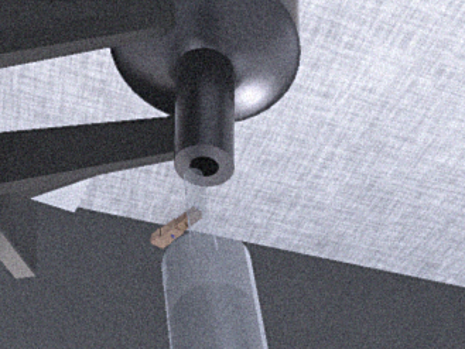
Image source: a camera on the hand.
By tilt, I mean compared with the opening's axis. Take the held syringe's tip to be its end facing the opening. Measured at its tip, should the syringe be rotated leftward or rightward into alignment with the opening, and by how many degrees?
Rightward, 6°
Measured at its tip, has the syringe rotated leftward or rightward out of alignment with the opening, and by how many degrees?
Leftward, 6°
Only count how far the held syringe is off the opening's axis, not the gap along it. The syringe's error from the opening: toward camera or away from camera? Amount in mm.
Away from camera, 1.1 mm.
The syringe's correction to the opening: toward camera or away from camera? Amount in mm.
Toward camera, 1.1 mm.
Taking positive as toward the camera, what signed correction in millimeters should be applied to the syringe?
+1.1 mm
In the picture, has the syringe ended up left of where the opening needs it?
Yes
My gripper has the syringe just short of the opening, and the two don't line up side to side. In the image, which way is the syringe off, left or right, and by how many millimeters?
Left, 2.0 mm
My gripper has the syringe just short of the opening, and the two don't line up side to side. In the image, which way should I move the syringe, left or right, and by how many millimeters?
Right, 2.0 mm
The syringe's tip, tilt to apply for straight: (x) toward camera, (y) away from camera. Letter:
x
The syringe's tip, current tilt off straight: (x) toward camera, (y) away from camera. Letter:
y
